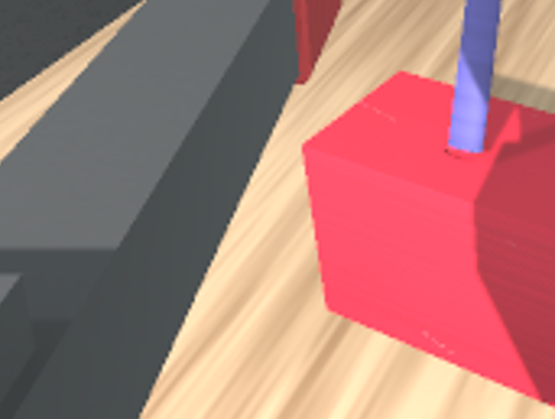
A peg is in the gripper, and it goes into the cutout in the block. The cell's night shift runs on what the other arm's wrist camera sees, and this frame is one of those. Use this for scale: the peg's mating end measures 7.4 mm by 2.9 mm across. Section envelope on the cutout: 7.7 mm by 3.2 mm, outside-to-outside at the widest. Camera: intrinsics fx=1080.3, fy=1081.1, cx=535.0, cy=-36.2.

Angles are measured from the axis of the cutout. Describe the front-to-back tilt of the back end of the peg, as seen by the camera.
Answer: Leaning away from the camera
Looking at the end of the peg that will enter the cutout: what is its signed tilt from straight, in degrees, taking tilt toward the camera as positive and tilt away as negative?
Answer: 15°
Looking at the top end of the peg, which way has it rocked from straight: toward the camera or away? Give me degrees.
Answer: Away from the camera, 15°
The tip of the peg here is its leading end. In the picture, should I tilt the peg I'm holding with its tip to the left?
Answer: No
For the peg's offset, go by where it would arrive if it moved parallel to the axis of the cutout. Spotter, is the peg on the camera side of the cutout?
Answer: Yes
